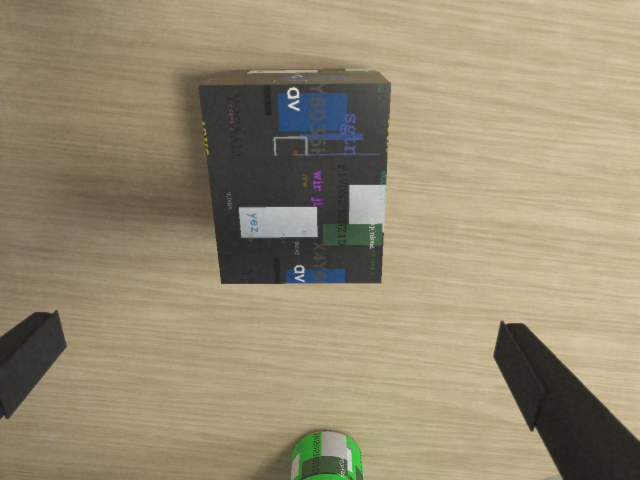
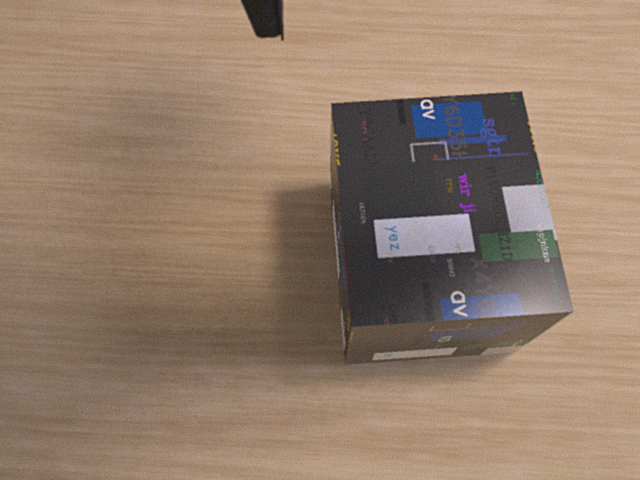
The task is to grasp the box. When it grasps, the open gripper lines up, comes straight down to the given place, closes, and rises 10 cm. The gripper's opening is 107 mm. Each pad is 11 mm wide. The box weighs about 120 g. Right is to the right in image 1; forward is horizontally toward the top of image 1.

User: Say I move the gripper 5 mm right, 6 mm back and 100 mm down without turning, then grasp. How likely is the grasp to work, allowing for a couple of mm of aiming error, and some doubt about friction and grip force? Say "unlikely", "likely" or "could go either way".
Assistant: could go either way
